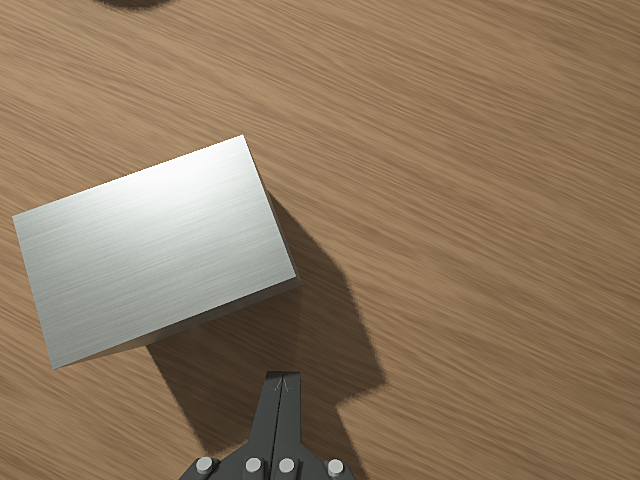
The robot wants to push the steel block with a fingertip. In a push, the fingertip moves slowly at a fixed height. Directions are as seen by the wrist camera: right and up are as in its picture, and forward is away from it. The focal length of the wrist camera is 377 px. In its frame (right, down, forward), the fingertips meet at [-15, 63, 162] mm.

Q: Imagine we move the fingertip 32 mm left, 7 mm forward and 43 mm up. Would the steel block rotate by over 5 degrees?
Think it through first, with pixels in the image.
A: The push goes from [284, 386] to [213, 285].
In the image, it goes mostly up.
The center of mass is at [186, 257]. Projected to the push's height, it's at [194, 260].
The push's line passes through the center of mass.
Pushing up, through the center of mass, slides it with almost no turn.
Answer: No

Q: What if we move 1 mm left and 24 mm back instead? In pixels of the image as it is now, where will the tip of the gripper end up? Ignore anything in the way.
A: [275, 412]
